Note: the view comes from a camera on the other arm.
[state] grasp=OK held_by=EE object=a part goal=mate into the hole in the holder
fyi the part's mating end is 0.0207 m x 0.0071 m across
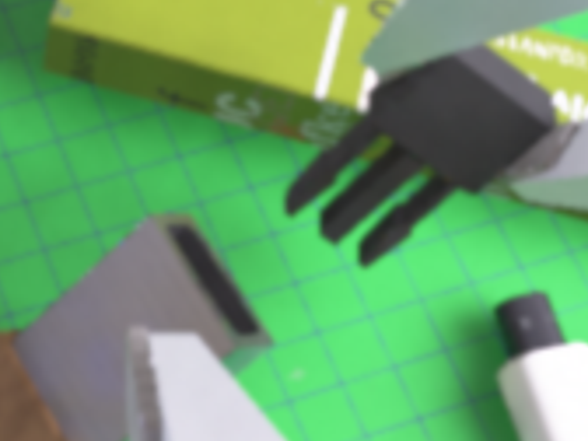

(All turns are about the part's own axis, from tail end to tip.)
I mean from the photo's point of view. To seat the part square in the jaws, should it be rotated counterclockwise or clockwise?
Clockwise
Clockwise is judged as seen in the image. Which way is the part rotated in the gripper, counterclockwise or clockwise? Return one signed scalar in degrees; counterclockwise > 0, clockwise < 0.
8
